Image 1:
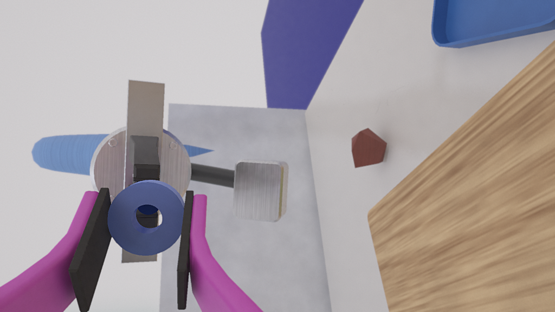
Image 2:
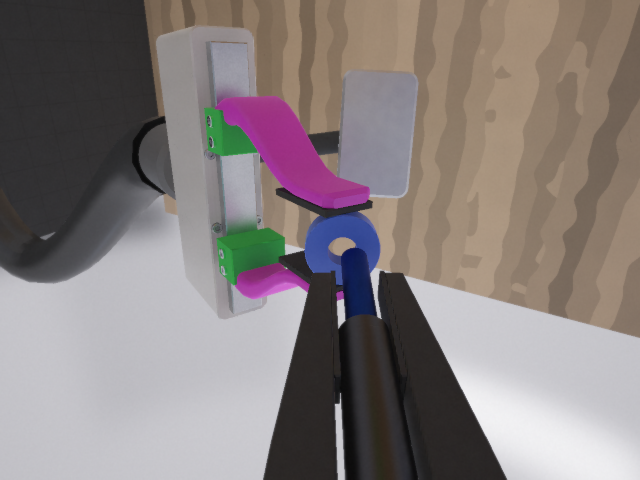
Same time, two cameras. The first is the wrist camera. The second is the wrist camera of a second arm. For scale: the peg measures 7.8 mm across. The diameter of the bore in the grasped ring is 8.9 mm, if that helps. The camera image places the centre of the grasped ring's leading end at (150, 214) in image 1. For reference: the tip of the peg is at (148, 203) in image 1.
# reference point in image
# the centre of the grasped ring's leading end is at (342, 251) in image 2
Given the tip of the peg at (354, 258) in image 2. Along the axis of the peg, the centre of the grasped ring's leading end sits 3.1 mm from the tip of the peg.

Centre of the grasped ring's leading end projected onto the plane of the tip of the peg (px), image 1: (150, 212)
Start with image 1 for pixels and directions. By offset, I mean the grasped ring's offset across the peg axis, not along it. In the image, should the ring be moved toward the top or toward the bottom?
Top
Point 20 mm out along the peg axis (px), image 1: (150, 215)
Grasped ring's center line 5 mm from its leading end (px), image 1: (147, 217)
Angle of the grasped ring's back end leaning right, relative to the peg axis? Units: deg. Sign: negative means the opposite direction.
-10
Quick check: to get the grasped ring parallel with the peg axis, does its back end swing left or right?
Right
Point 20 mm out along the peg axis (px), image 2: (349, 225)
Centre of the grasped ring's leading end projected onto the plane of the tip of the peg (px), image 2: (343, 257)
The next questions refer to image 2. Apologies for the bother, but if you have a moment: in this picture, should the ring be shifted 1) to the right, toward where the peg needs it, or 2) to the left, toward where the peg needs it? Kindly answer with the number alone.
1
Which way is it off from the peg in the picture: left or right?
Left
